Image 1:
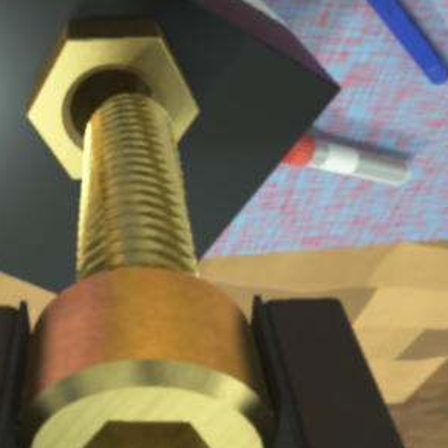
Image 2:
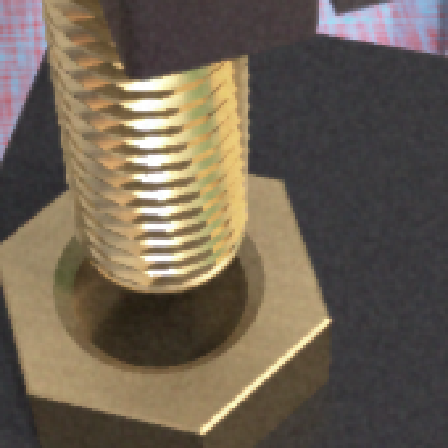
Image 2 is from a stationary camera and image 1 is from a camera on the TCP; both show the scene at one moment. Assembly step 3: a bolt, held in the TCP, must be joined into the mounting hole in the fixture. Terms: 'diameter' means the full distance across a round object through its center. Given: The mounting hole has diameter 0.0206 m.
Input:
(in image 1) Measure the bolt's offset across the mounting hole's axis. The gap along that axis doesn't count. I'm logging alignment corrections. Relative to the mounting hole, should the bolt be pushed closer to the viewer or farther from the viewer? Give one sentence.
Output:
It should be pushed closer to the viewer.
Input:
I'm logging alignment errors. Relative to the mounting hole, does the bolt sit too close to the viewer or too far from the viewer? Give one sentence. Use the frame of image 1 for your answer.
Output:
It sits too far from the viewer.
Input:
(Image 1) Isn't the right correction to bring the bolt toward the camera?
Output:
Yes
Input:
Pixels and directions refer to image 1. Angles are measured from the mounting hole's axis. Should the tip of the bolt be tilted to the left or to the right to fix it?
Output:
The tip should be tilted to the left.
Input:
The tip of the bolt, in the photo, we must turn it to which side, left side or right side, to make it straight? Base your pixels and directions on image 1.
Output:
left
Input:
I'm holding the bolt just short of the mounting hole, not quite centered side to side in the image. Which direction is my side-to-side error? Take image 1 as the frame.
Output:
Rightward.
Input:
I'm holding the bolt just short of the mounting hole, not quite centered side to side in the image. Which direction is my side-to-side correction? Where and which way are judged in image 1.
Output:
Leftward.
